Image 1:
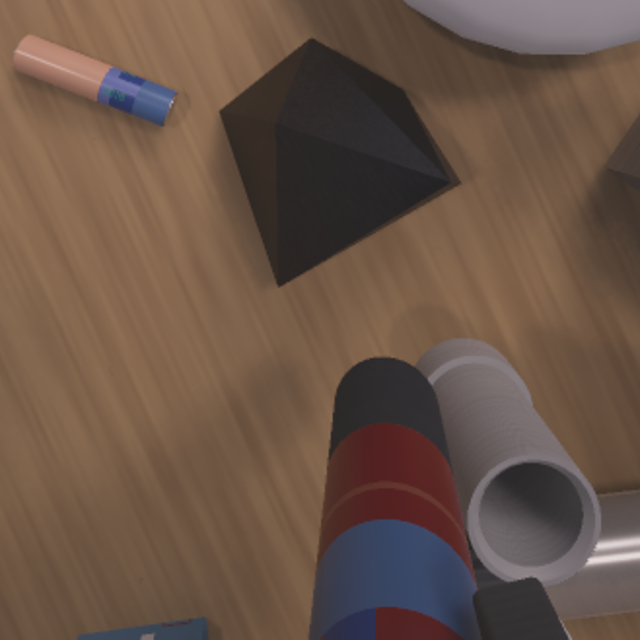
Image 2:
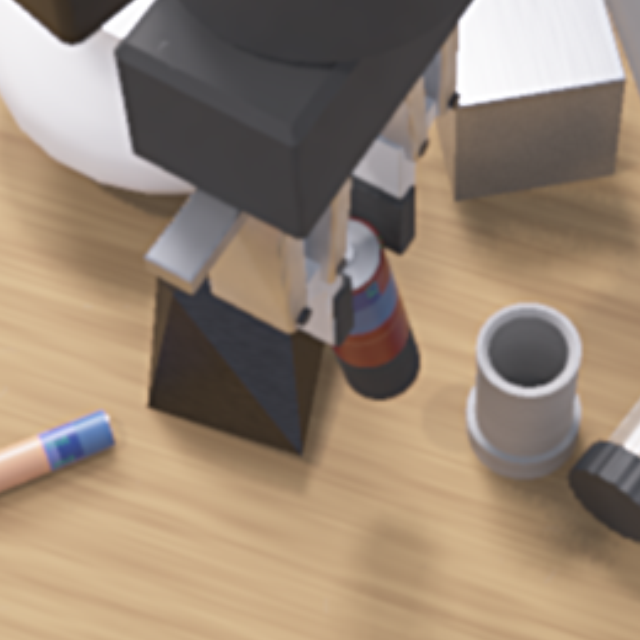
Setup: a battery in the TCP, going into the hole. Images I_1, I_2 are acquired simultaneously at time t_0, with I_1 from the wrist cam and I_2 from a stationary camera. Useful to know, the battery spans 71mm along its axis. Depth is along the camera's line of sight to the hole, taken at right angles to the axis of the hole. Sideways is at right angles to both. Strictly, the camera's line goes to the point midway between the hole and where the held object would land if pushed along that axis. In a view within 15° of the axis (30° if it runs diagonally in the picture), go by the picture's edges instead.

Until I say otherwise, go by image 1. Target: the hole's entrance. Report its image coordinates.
(534, 520)
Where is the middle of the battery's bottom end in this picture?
(386, 408)
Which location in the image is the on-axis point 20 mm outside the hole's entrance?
(583, 609)
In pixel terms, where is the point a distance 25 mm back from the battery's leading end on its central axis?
(390, 491)
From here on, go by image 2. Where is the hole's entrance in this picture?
(528, 349)
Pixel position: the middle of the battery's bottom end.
(382, 364)
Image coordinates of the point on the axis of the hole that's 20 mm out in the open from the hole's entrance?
(531, 313)
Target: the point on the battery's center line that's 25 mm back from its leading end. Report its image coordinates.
(368, 327)
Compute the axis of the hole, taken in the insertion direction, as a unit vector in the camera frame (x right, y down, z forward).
[0.00, 0.52, 0.85]
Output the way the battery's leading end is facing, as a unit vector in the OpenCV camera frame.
[0.13, 0.44, 0.89]
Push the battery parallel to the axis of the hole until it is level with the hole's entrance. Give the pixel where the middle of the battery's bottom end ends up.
(382, 367)
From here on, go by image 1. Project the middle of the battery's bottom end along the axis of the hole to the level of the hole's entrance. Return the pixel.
(384, 403)
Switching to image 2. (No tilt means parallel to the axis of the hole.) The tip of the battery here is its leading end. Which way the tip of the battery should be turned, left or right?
It should be turned to the left.
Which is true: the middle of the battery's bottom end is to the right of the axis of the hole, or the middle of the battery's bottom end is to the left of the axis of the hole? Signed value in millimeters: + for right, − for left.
-38.6
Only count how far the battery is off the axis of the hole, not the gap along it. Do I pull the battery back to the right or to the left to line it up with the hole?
right
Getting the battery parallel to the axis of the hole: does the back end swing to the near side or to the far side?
far side
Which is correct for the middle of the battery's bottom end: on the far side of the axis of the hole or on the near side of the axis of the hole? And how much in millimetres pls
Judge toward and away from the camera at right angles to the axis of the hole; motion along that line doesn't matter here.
near side, 6.4 mm
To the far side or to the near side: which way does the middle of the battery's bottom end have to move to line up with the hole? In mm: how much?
far side, 6.4 mm
